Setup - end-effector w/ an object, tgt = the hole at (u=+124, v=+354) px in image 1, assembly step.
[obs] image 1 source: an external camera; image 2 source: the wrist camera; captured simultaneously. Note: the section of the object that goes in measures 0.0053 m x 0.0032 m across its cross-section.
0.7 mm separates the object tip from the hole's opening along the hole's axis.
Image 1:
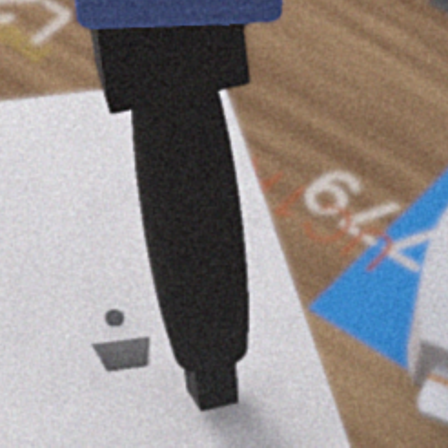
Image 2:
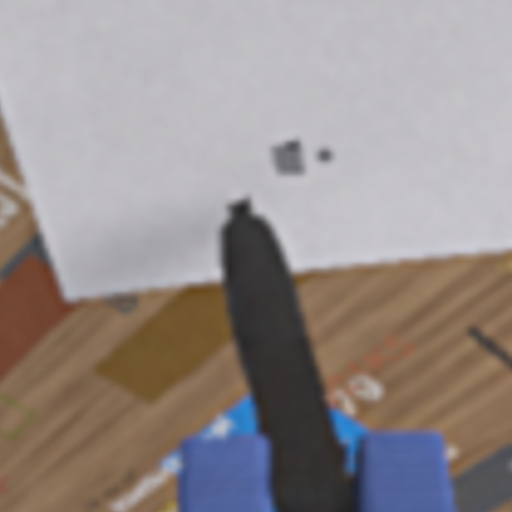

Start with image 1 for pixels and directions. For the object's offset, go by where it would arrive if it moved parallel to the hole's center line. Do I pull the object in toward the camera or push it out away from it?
Push it out away from the camera, 4.7 mm.
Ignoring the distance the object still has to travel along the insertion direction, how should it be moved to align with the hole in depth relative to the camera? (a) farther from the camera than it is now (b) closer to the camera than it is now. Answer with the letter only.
a
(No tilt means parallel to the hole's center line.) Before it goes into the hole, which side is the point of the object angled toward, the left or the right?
It's angled toward the right.
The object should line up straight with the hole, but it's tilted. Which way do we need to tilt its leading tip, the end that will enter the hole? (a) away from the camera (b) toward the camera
a
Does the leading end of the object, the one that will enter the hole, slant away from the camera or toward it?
toward
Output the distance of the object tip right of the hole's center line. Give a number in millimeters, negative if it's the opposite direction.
9.5
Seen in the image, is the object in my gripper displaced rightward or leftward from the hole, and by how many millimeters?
Rightward, 9.5 mm
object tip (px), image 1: [216, 396]
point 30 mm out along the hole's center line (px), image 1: [141, 142]
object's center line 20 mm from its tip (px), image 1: [195, 246]
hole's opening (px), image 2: [288, 159]
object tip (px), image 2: [240, 214]
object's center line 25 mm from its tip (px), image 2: [265, 312]
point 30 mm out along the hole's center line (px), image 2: [299, 310]
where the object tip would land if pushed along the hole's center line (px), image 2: [240, 211]
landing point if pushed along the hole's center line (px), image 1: [215, 401]
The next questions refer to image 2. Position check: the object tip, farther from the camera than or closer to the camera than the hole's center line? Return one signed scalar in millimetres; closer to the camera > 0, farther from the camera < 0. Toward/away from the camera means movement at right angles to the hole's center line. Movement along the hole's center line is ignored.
-8.3
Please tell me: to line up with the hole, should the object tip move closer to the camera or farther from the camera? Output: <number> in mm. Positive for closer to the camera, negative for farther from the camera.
8.3
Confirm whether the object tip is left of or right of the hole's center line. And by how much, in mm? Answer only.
6.5 mm left
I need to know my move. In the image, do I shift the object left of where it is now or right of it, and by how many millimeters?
Right of it, 6.5 mm
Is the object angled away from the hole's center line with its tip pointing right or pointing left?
left
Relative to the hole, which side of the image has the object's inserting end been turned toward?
Left
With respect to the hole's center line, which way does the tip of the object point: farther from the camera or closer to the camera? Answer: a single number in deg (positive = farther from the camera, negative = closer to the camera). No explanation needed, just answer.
9
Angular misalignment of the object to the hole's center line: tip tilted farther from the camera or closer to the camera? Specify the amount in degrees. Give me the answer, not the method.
9° farther
